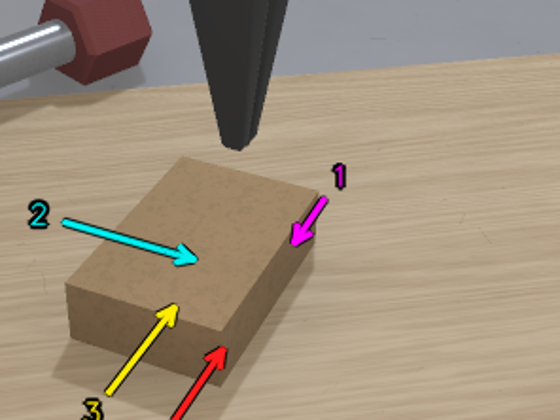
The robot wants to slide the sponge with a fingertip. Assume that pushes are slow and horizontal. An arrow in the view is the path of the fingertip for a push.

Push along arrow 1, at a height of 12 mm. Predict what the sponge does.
It slides, and turns clockwise by about 10° (seen from above).
